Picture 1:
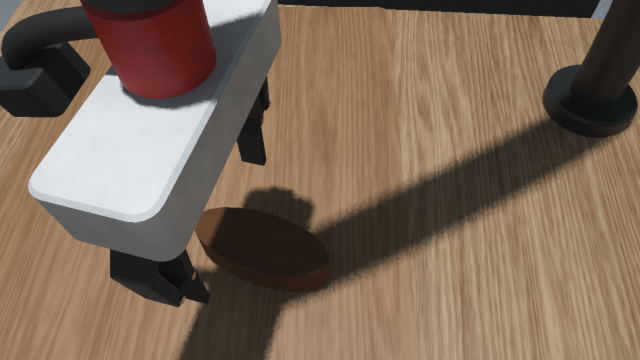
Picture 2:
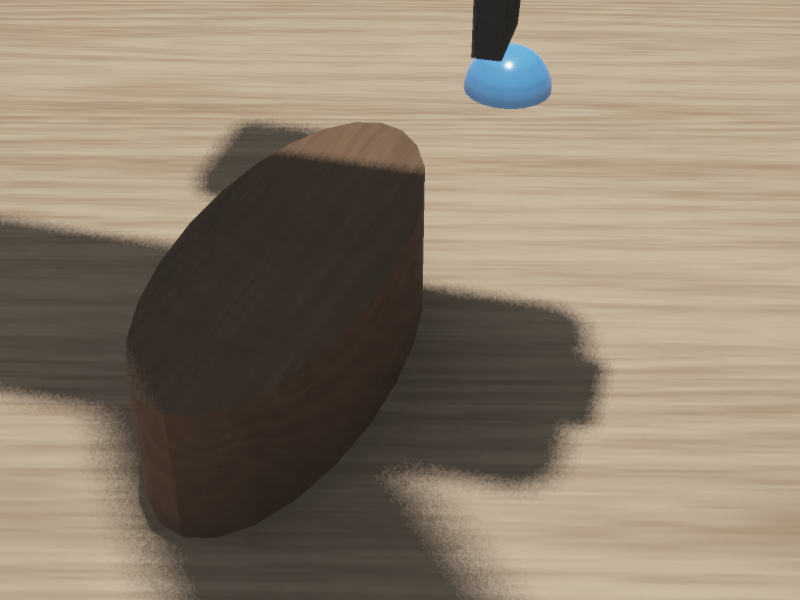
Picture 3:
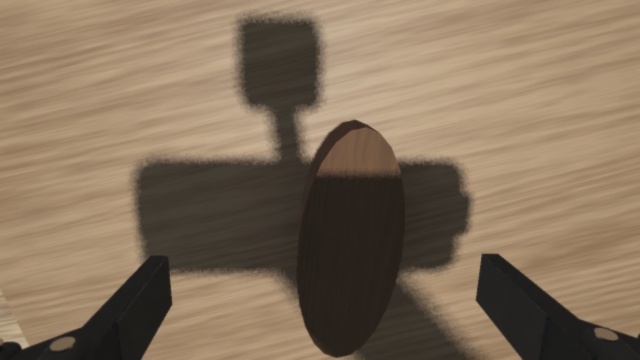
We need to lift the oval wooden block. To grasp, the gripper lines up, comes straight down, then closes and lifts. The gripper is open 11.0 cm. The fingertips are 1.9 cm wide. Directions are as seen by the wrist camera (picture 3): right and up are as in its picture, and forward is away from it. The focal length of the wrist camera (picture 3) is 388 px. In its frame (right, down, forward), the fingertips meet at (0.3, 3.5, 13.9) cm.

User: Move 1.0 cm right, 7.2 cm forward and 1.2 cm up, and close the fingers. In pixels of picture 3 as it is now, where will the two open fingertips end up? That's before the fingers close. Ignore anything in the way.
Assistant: (241, 222) and (443, 222)

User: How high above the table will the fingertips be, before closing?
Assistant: 1.3 cm

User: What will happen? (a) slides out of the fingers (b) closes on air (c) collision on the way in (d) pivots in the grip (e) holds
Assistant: e
